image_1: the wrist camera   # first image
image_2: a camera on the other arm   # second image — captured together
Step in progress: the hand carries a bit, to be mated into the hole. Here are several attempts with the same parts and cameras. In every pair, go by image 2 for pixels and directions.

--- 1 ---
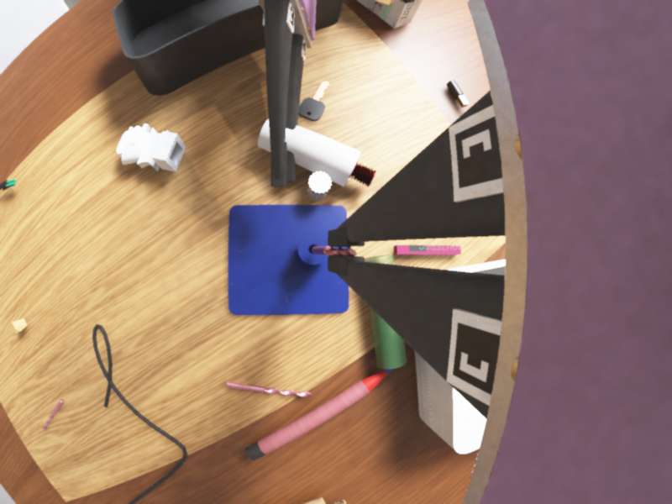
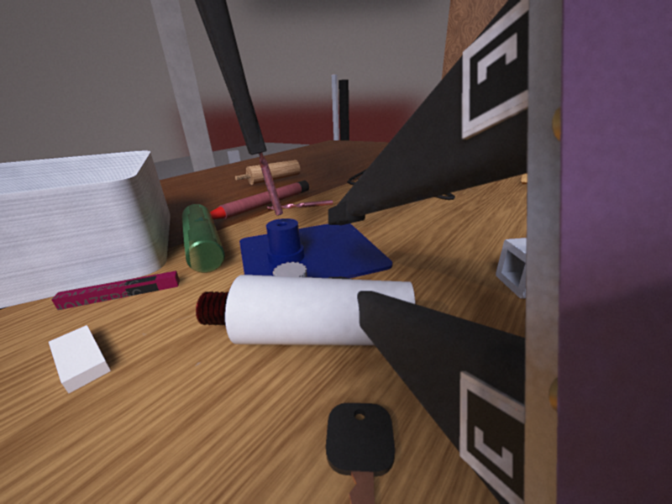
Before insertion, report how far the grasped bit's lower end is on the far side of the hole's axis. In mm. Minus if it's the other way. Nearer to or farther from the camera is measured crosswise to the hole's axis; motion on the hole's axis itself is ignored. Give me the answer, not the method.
1.2

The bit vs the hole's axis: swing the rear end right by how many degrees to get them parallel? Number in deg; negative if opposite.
10
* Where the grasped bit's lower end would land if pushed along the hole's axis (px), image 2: (280, 223)

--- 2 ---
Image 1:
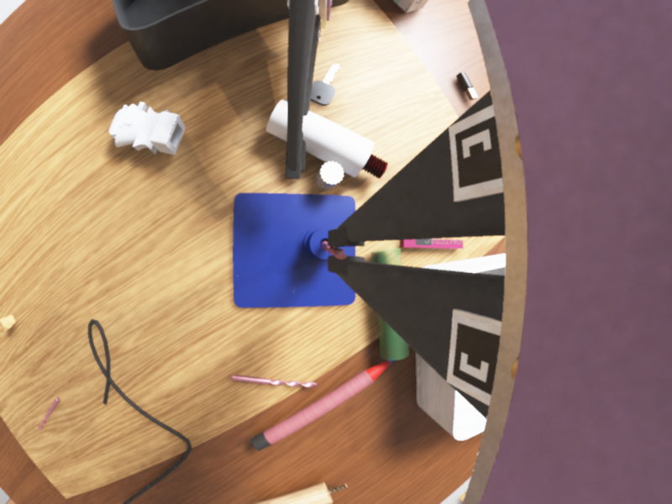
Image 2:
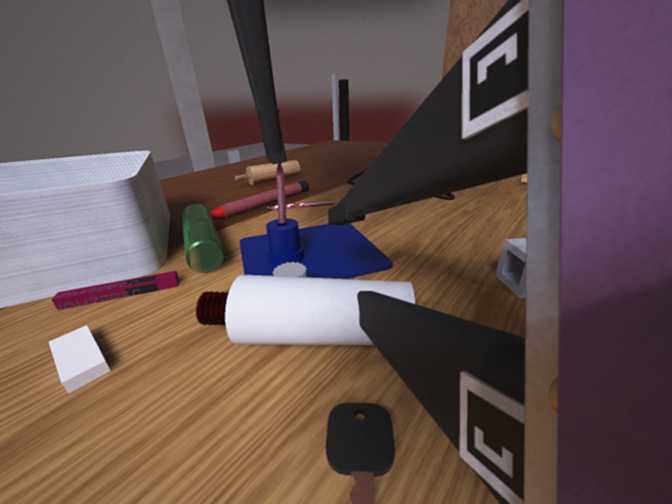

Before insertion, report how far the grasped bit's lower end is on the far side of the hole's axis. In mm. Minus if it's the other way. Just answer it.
1.2

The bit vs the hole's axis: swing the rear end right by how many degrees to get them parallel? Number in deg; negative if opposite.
-4
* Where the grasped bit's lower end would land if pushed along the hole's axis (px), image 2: (282, 223)

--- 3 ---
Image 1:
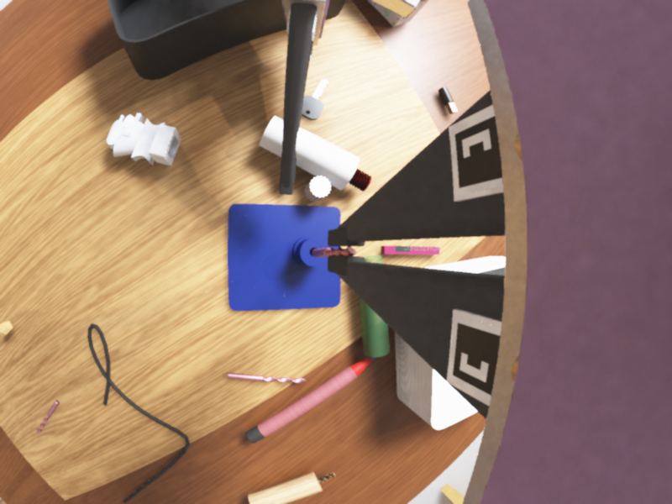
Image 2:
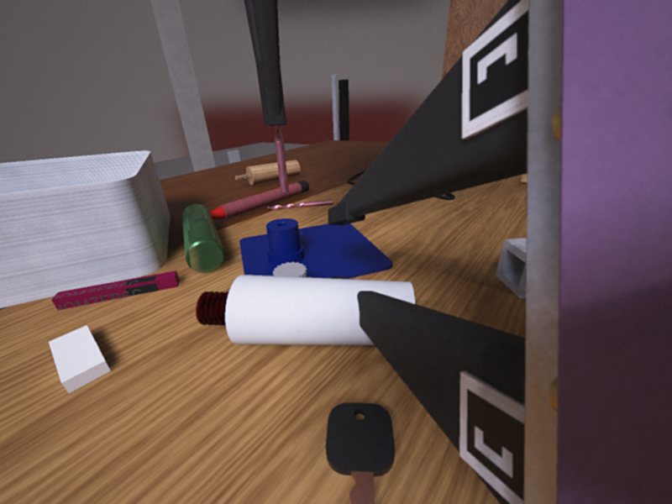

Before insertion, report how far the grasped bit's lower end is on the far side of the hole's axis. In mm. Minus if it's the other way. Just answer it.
0.7

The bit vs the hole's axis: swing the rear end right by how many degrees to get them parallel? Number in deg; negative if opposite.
0
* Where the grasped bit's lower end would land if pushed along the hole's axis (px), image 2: (288, 222)

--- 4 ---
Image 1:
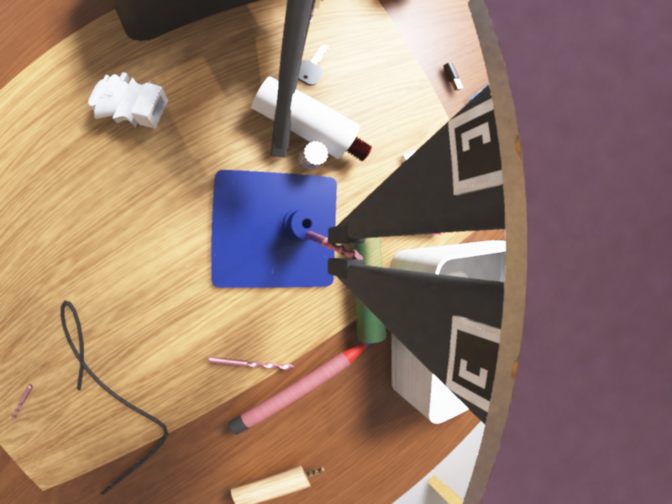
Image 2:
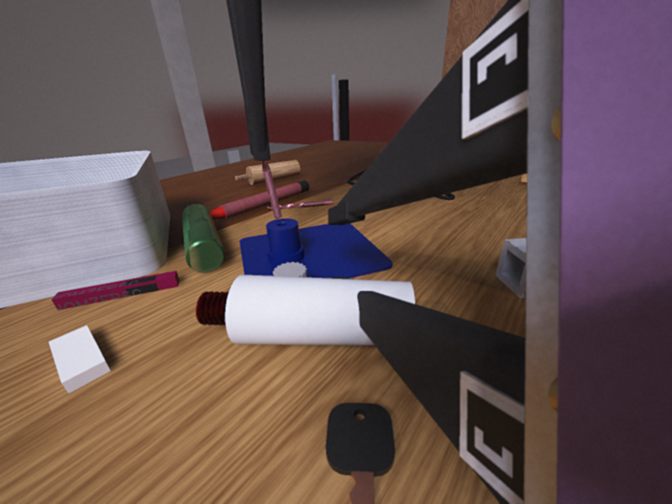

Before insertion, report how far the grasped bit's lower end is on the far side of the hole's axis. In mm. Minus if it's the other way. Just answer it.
7.1

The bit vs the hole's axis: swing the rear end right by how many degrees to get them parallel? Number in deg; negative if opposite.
6
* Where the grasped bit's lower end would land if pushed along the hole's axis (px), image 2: (278, 220)

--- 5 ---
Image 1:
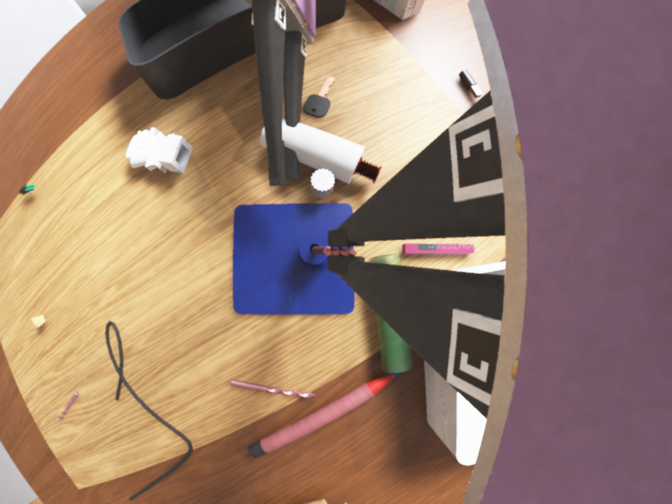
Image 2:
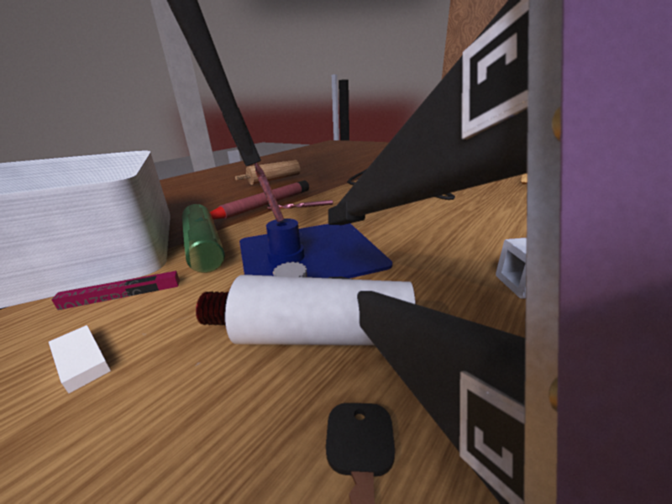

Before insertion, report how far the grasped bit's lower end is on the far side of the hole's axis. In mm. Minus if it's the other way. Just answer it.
1.1

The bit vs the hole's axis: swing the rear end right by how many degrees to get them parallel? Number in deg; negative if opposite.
15
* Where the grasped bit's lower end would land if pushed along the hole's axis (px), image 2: (281, 223)
